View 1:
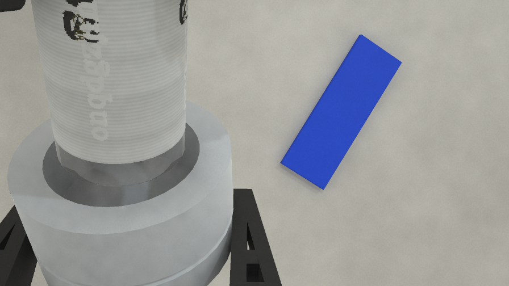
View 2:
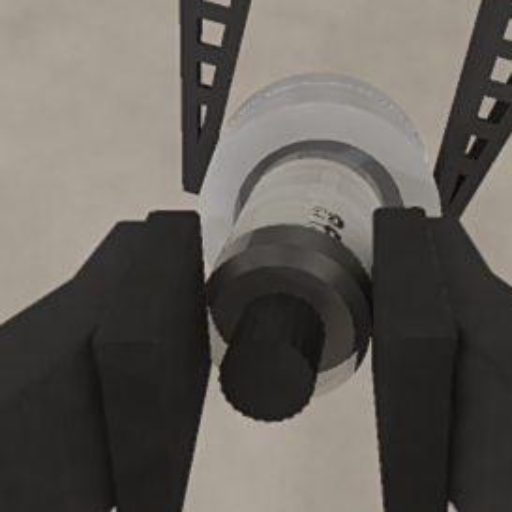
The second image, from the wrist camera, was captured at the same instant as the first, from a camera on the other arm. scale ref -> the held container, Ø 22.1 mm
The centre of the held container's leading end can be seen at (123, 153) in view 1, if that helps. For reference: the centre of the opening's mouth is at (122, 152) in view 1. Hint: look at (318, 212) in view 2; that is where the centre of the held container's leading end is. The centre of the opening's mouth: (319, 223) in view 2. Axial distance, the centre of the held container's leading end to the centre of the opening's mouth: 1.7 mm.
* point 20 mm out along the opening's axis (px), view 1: (103, 56)
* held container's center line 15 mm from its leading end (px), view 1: (117, 80)
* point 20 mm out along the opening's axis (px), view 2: (318, 270)
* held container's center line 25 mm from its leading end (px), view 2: (299, 273)
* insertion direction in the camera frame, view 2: [0.01, -0.43, 0.90]
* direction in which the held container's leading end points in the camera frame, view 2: [0.11, -0.43, 0.89]
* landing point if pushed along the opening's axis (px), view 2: (318, 209)
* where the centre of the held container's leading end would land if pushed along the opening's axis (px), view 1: (124, 160)

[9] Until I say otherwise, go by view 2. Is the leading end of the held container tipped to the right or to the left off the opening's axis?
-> right

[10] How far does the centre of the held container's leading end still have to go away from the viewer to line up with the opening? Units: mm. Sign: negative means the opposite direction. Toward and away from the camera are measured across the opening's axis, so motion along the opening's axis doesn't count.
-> 2.5

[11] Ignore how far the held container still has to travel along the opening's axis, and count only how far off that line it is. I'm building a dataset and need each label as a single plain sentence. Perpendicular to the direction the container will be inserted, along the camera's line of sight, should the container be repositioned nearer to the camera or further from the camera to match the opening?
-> It should be repositioned further from the camera.

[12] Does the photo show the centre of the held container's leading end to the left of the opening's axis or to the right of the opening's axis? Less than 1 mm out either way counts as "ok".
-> ok

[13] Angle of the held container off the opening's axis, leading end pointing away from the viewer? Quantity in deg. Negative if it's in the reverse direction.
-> -0.6
